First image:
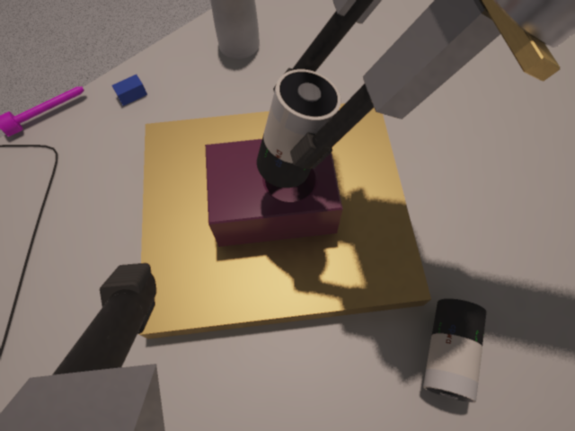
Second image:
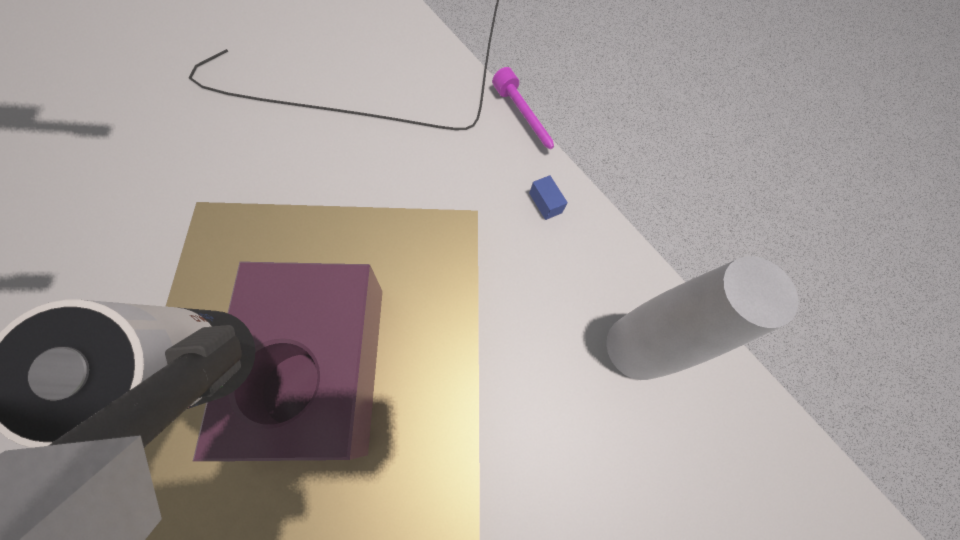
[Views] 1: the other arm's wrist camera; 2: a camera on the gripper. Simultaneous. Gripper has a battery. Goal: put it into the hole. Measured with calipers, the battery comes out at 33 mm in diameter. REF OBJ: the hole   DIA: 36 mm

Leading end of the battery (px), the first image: [283, 165]
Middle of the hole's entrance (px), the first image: [290, 177]
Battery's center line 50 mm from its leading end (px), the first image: [303, 108]
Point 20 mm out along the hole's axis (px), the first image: [290, 162]
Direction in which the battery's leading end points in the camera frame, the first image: [-0.22, 0.48, 0.85]
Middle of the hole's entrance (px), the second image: [274, 381]
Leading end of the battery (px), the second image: [208, 355]
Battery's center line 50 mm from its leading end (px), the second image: [101, 368]
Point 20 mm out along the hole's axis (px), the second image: [255, 376]
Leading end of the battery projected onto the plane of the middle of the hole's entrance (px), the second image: [251, 369]
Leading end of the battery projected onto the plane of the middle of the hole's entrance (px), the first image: [284, 192]

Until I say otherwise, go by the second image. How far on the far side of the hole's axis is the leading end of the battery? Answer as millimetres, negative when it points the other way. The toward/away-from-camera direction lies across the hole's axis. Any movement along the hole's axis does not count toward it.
12

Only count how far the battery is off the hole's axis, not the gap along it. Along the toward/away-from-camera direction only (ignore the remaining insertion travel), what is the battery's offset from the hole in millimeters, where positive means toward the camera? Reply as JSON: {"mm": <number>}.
{"mm": -12}

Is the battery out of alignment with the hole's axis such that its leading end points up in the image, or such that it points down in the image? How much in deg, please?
Up, 12 degrees

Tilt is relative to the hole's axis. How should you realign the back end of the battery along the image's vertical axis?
Tilt it up

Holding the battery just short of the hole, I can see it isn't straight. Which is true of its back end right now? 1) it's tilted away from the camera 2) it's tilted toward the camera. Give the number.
2

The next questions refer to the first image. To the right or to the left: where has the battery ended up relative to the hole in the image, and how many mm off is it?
To the left, 5 mm

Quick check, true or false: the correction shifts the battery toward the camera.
False

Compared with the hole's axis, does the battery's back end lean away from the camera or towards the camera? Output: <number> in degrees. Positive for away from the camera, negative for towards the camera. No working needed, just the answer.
4

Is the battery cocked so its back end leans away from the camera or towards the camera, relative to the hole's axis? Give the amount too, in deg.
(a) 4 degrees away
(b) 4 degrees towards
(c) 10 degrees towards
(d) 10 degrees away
a
